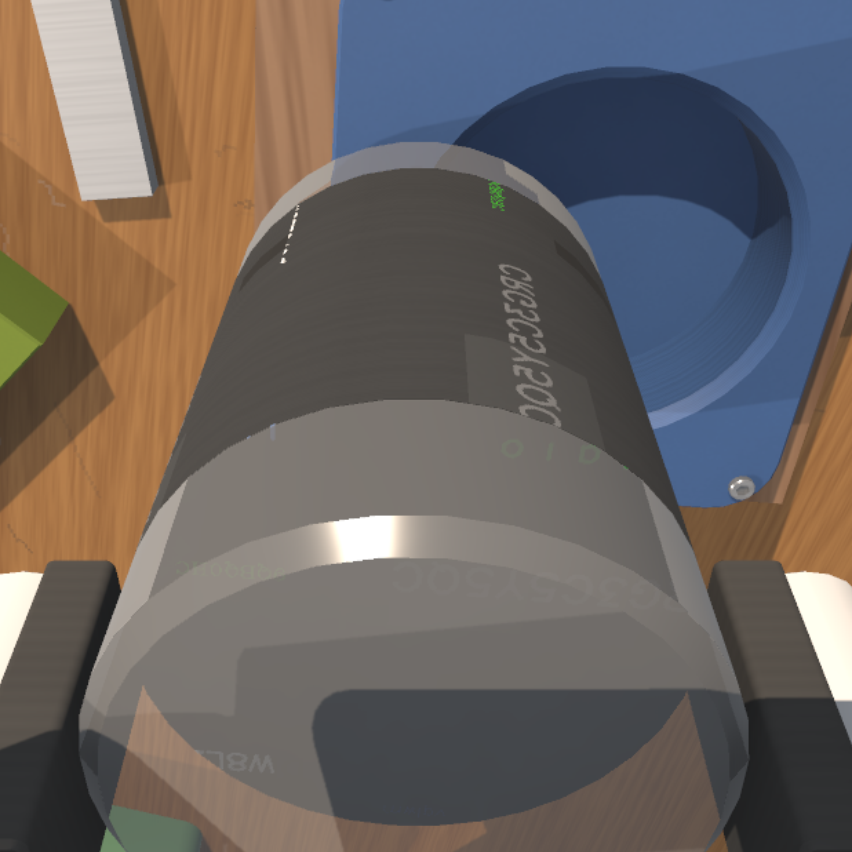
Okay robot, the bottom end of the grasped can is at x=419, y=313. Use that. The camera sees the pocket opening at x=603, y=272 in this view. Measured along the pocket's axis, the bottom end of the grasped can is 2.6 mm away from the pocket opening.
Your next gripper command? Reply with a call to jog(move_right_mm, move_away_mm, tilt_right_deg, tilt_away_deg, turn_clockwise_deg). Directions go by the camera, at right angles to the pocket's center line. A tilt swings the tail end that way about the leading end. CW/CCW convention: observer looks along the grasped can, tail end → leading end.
jog(27.9, 0.3, 0, 0, 0)
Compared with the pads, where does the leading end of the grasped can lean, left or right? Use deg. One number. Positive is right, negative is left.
1
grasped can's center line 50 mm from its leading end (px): x=416, y=526
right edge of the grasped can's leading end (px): x=585, y=283
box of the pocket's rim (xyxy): [414, 82, 795, 429]
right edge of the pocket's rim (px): x=796, y=236
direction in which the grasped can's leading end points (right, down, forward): [0.01, -0.52, 0.85]
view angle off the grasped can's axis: 27°
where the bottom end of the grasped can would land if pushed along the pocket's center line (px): x=419, y=305
